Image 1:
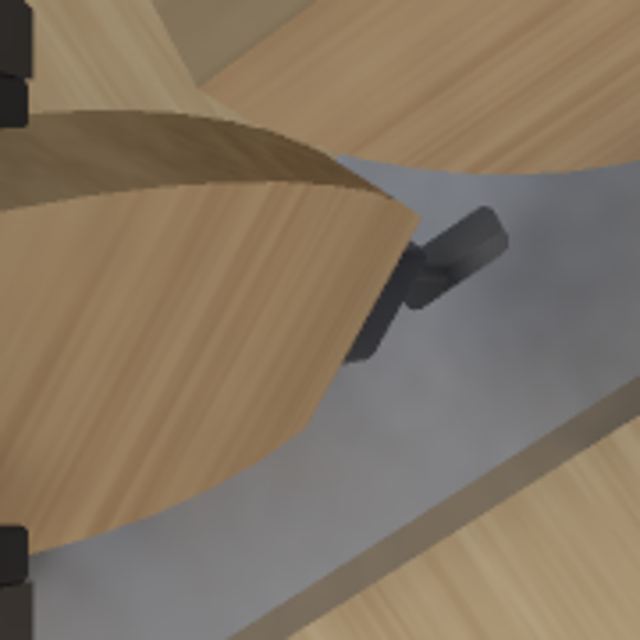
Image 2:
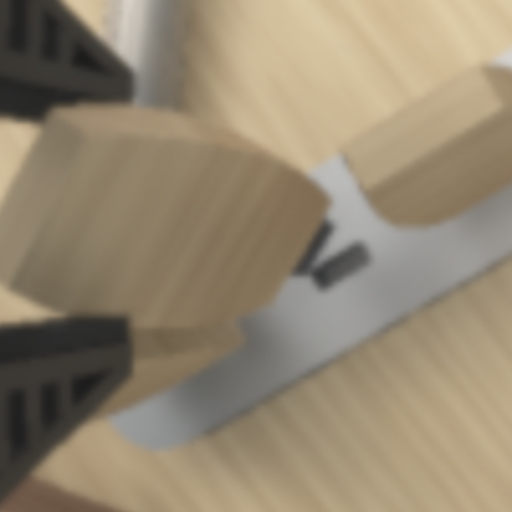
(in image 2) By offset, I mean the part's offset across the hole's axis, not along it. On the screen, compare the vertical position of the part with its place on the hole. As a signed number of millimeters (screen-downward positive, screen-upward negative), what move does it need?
+2 mm

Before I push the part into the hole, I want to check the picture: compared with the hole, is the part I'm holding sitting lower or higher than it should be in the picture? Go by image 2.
higher

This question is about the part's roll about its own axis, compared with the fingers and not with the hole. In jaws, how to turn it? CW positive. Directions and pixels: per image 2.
-32°

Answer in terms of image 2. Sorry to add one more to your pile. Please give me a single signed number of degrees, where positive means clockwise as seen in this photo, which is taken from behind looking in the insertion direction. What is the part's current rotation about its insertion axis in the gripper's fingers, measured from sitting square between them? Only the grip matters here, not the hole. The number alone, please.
32

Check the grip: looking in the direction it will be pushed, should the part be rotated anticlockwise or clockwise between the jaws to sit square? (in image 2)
It should be rotated anticlockwise between the jaws.

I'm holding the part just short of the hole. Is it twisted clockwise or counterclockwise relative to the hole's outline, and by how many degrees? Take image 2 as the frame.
Counterclockwise, 27 degrees.

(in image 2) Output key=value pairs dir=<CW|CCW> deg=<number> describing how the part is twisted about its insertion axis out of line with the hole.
dir=CCW deg=27

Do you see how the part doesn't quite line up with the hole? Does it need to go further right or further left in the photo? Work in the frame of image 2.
It needs to go further right.

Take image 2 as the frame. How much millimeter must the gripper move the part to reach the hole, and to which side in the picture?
1 mm to the right

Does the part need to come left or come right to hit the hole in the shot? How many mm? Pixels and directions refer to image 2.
Right, 1 mm

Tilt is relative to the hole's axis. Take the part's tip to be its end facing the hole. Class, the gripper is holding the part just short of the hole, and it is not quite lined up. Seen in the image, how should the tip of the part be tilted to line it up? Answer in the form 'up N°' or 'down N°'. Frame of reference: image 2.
up 2°

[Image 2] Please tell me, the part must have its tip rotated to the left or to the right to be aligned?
To the left.

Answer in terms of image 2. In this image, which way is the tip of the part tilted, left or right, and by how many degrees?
Right, 7 degrees

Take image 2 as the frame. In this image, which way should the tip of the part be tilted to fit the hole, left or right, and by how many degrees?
Left, 7 degrees
